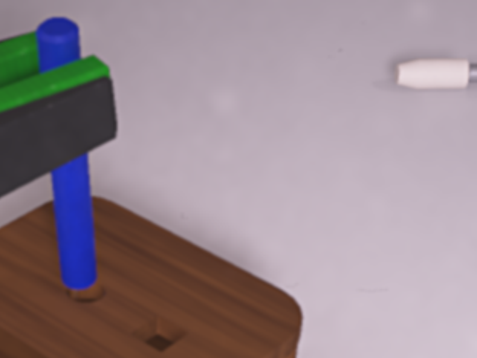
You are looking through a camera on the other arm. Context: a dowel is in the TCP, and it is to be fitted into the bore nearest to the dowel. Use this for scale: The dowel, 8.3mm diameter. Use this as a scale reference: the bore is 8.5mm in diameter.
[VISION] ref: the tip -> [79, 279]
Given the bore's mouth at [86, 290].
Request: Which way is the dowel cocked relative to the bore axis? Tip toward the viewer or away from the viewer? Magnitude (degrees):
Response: 9 degrees away

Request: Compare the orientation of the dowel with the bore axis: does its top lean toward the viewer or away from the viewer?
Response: toward

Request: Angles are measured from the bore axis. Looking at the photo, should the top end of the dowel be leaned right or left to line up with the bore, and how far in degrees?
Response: Right, 2°

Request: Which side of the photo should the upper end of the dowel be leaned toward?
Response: The right.

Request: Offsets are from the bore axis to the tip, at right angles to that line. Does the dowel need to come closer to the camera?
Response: Yes.

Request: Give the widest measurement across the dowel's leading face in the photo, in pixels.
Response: 28

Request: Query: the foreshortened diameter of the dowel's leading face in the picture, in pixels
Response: 20

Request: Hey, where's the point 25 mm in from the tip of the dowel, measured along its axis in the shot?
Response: [72, 198]

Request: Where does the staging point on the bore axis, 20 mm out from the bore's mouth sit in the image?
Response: [84, 217]

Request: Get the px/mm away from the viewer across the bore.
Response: 2.6

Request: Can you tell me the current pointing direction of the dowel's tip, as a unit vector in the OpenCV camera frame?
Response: [0.02, 0.64, 0.77]

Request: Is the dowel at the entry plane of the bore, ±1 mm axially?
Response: yes

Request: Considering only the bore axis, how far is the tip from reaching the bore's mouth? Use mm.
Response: 1 mm

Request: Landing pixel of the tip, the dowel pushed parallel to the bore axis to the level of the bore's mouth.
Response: [79, 281]
